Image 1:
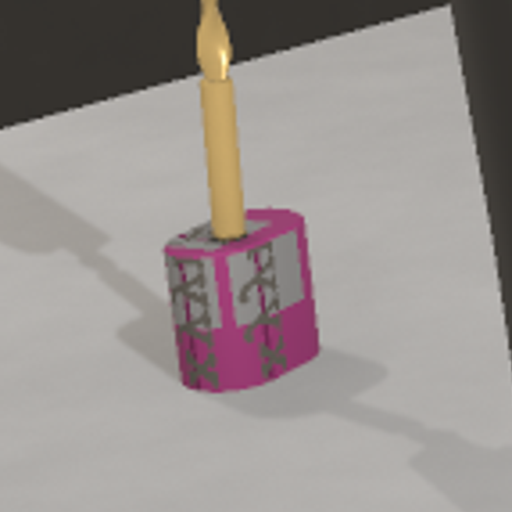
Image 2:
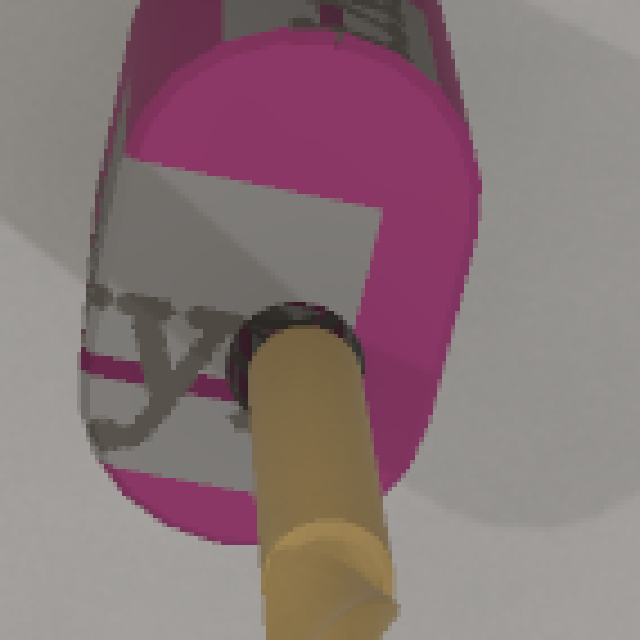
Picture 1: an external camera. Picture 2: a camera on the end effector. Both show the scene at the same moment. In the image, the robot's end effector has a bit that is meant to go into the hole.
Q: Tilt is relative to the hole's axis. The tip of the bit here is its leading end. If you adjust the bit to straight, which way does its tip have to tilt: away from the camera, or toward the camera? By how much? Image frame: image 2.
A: Toward the camera, 3.3 degrees
